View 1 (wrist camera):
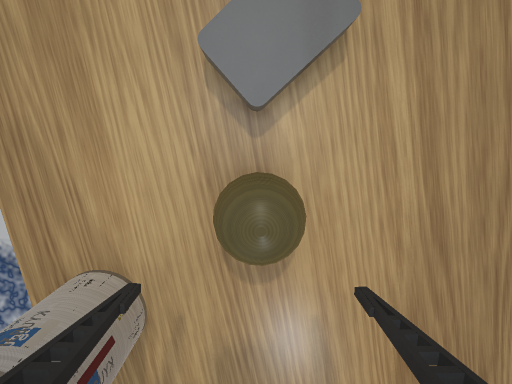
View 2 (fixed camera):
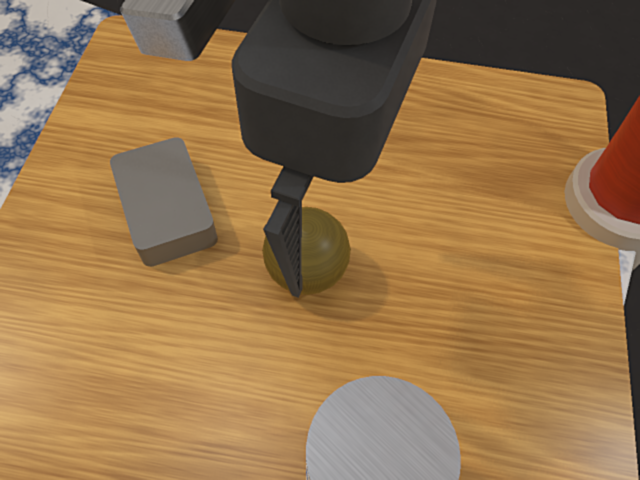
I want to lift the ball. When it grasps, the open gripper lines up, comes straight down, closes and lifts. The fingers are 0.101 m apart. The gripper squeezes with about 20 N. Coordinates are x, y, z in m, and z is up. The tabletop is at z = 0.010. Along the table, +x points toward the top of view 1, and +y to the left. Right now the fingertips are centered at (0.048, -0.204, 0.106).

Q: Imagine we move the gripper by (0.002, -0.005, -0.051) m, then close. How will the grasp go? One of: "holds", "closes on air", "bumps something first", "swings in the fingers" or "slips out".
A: slips out

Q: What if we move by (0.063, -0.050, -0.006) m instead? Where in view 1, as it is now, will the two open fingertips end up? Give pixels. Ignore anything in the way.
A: (246, 151) and (462, 156)

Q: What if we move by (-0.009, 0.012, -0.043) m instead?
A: (149, 267) and (311, 270)

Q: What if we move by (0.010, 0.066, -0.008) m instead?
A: (10, 261) and (217, 265)

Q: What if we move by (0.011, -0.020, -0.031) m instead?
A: (196, 242) and (371, 245)

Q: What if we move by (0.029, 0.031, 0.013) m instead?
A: (49, 236) and (294, 240)

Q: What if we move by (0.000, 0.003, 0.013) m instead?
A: (122, 301) and (356, 305)

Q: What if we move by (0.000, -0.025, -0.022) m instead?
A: (202, 267) and (384, 270)
